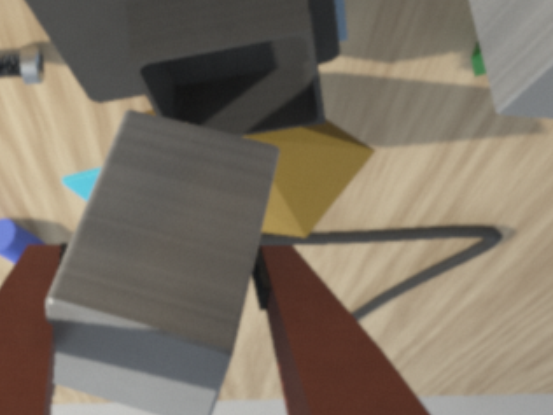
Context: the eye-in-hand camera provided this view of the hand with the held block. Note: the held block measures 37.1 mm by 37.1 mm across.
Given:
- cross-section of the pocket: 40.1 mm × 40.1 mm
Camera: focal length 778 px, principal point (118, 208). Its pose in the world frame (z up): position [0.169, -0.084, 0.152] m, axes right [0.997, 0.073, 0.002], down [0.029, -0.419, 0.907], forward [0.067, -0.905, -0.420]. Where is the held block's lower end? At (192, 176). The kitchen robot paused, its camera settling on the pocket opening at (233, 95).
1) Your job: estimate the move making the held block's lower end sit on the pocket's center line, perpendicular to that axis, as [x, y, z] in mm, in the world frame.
[11.0, 3.6, 0.0]
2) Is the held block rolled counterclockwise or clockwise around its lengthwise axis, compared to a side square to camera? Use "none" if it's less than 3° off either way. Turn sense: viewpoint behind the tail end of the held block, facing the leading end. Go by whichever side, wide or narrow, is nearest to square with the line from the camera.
Counterclockwise
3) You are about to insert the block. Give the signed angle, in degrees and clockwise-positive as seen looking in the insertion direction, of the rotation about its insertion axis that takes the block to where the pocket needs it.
-19°
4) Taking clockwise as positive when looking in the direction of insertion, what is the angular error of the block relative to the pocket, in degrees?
19°
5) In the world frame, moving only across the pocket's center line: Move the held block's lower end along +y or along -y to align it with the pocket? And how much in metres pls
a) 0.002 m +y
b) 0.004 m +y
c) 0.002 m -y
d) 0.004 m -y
b
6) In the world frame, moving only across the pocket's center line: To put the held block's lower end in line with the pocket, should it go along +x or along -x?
+x
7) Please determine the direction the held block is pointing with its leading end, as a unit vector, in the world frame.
[0.30, -0.20, -0.93]
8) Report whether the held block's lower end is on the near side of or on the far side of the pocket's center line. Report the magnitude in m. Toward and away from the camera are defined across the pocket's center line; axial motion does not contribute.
Far side, 0.001 m
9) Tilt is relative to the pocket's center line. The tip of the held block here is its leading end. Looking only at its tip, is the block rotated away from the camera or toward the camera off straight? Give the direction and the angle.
Away from the camera, 16°
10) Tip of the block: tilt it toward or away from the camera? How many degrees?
Toward, 16°
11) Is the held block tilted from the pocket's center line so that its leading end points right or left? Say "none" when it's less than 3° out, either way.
Right
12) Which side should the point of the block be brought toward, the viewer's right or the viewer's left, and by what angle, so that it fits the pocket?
The viewer's left, 15°
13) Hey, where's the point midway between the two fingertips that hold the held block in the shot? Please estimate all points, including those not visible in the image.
(159, 254)
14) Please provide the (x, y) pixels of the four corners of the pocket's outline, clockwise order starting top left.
(136, 66), (305, 33), (319, 121), (176, 144)
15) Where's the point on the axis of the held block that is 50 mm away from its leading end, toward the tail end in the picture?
(138, 349)
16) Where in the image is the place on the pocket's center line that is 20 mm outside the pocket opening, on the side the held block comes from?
(238, 164)
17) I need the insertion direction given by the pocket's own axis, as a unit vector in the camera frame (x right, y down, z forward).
[0.00, -0.91, 0.42]
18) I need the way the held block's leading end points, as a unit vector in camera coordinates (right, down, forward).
[0.29, -0.75, 0.60]
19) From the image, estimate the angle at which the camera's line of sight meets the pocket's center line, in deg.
57°
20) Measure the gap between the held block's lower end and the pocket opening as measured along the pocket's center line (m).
0.022 m
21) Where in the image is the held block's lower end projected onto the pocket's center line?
(239, 171)
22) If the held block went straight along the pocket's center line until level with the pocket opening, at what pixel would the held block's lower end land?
(189, 101)
